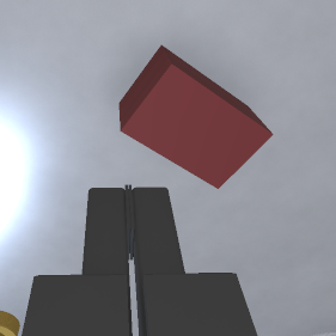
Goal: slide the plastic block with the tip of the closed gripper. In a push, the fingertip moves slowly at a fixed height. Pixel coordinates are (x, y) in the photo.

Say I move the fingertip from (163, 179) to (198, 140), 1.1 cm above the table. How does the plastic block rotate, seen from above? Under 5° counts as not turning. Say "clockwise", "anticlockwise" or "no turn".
anticlockwise
